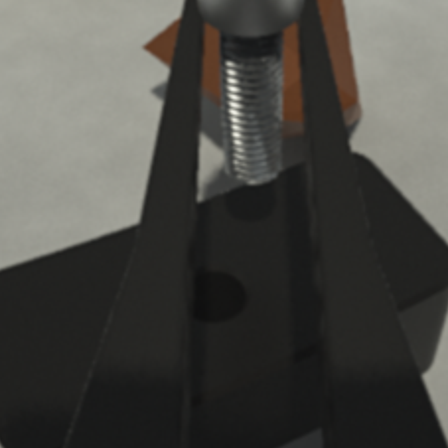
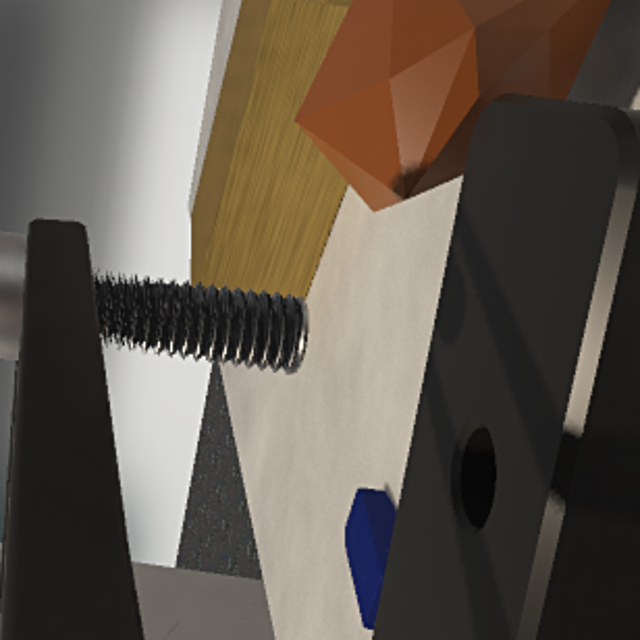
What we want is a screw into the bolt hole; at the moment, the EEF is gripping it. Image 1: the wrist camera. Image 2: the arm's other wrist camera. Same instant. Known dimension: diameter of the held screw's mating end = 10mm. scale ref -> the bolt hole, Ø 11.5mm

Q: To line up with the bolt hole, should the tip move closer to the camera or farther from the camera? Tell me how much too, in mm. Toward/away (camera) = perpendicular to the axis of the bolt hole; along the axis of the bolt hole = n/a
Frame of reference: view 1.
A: 12 mm closer

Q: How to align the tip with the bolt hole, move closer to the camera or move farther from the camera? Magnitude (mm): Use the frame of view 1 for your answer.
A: 12 mm closer

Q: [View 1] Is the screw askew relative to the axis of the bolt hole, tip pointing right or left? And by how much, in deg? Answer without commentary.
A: 0 degrees
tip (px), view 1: (252, 165)
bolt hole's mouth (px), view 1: (213, 293)
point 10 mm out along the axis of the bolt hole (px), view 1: (211, 259)
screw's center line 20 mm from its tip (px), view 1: (251, 75)
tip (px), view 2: (299, 335)
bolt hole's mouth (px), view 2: (472, 475)
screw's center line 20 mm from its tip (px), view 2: (137, 313)
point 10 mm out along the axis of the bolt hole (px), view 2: (386, 463)
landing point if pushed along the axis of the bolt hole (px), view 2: (469, 359)
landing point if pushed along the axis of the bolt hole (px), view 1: (253, 241)
